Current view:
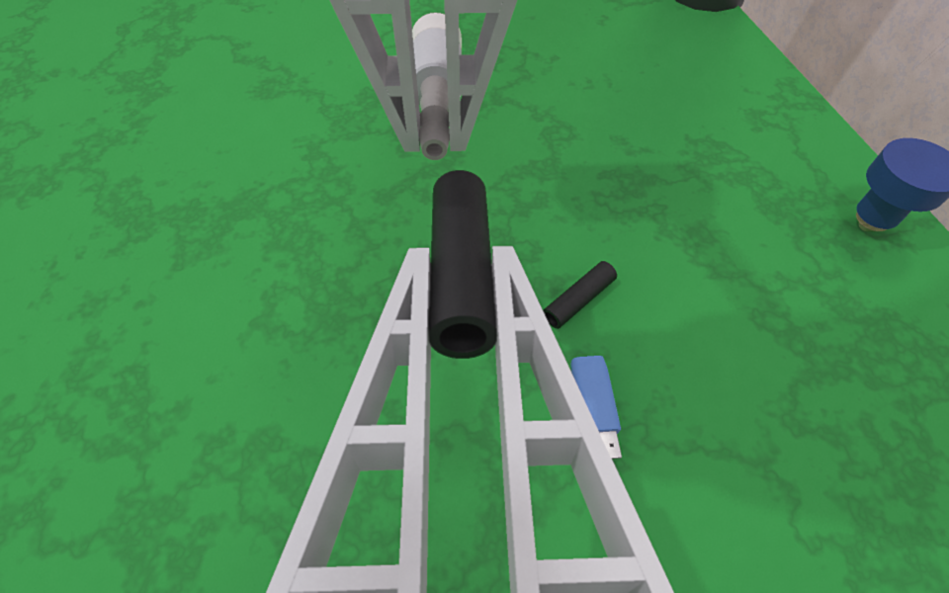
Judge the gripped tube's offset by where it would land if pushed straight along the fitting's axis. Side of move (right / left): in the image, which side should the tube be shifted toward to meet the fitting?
Left
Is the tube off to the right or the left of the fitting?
It's off to the right.
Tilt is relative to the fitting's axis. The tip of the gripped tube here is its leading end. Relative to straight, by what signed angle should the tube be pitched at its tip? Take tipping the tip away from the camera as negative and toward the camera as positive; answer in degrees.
+5.9°
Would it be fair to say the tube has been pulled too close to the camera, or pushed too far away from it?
pushed
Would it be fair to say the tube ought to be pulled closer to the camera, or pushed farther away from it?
pulled
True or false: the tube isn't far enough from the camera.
False
